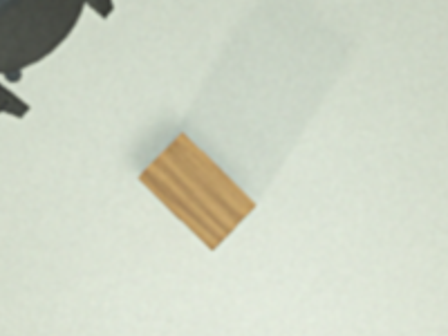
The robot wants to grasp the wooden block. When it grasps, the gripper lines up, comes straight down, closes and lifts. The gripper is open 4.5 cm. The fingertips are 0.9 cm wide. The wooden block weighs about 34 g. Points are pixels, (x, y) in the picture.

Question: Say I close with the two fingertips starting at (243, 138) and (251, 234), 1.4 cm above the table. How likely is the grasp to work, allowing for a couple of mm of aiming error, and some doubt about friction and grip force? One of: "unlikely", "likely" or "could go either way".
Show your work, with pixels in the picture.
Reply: Way in: clear.
The fingers overlap it by 3.1 cm from their tips.
They meet a corner or a slope.
That's too steep for friction to hold.
Answer: unlikely
